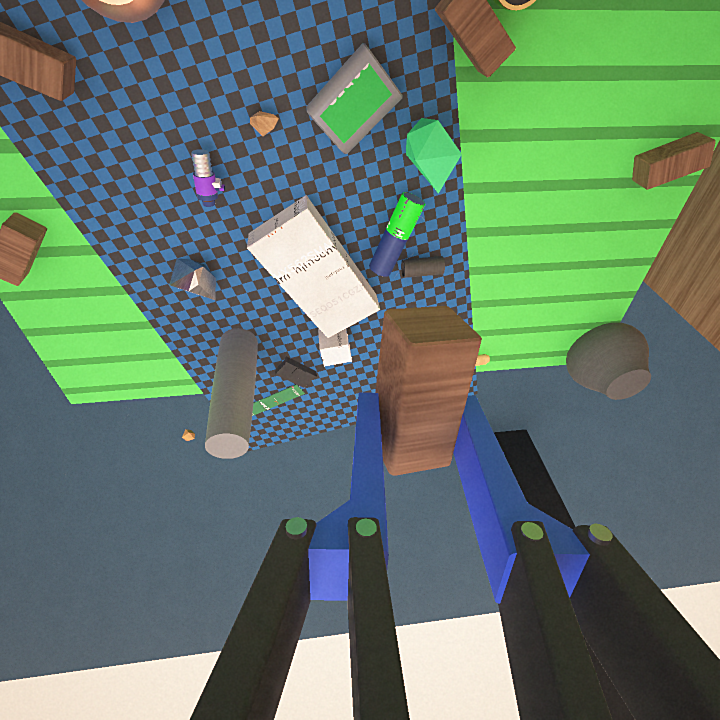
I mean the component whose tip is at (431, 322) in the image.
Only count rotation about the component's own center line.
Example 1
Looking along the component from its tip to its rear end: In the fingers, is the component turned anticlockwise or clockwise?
anticlockwise
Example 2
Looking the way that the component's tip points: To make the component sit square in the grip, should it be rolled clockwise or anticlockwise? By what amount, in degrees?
17° anticlockwise
